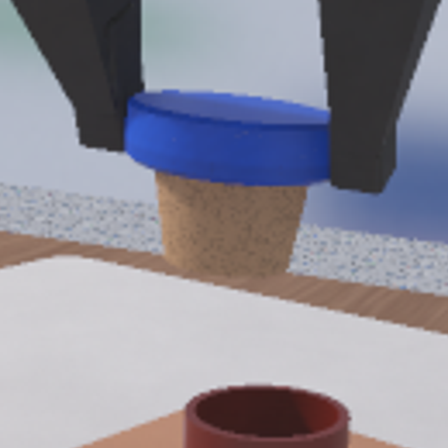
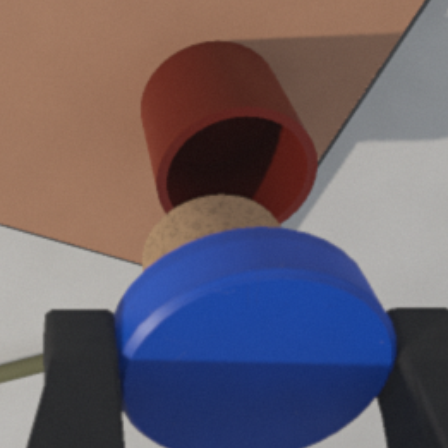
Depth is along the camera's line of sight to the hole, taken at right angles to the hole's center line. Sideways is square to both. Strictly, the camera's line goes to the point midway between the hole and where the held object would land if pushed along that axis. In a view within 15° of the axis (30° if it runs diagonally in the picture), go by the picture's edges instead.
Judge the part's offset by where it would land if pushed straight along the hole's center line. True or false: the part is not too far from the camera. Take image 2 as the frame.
True

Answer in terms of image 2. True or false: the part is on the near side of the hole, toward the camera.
True

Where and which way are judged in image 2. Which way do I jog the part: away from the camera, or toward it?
away

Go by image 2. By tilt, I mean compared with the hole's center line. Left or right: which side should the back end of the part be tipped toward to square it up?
Left

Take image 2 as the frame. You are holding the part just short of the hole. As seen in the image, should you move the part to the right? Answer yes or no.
Yes

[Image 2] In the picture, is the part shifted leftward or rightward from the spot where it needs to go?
It's shifted leftward.
